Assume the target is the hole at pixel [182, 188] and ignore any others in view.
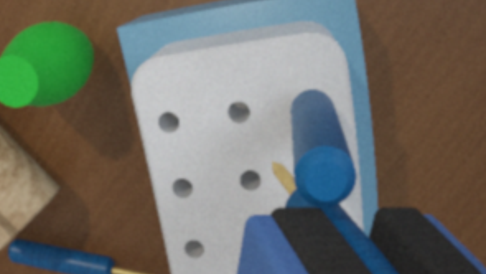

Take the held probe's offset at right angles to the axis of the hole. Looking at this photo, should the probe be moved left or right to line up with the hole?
It should be moved left.

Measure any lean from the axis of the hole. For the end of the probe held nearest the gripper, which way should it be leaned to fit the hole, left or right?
left

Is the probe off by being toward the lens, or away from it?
Toward the lens, 16.7 mm.

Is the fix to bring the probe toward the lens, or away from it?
Away from the lens, 16.7 mm.
